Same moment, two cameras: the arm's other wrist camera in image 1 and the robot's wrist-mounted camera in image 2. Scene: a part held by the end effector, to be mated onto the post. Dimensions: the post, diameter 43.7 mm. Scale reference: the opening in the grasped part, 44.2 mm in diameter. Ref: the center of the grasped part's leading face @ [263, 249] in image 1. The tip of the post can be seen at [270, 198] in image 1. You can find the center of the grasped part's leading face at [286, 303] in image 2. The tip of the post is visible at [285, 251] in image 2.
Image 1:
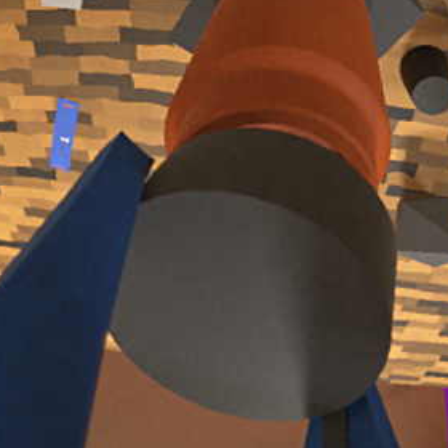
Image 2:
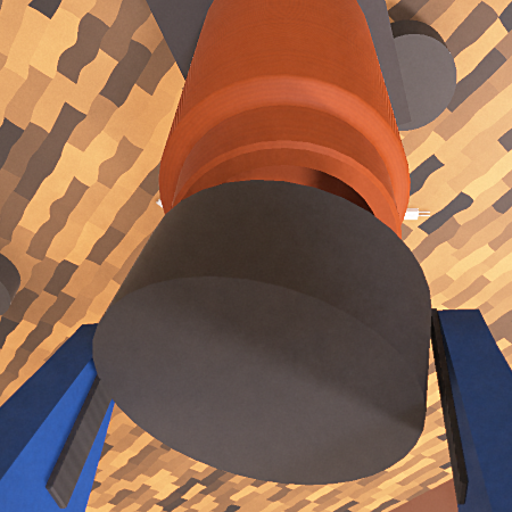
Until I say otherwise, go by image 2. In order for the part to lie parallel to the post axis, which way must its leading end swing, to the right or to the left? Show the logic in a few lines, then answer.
Leading end at [286, 303]
20 mm back along its center line: [257, 398]
If it were straight, that would be at [285, 397]
The difference has a component of 28.5 px to the left
At about 6.89 px/mm, that's 28.5 / 6.89 = 4.1 mm
Its back end leans asin(4.1 / 20) = 12° that way, so its leading end points to the right
Answer: Left
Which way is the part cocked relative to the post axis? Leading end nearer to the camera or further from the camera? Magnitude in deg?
2° nearer
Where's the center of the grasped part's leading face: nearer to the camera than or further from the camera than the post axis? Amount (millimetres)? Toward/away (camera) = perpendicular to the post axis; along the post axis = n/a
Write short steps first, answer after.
Image 2: leading end at [286, 303], post at [285, 251]
Image 1: leading end at [263, 249], post at [270, 198]
Let g be the gap along the axis, d the offset away from image 2's camera, and s the offset to the right in image 2
s ≈ 0.1 mm
In image 2 it looks 8.8 mm out along the axis: 0.62 g + 0.79 d = 8.8
In image 1 it looks 0.0 mm across the axis (right is positive): -0.78 d + 0.63 s = 0.0
Solving: g = 14.1 mm, d = 0.1 mm
Answer: 0.1 mm further
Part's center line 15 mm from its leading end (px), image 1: [242, 304]
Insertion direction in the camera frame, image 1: [0.06, -0.73, 0.69]
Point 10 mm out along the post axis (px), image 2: [285, 286]
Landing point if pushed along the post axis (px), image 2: [286, 251]
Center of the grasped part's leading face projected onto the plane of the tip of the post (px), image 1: [269, 199]
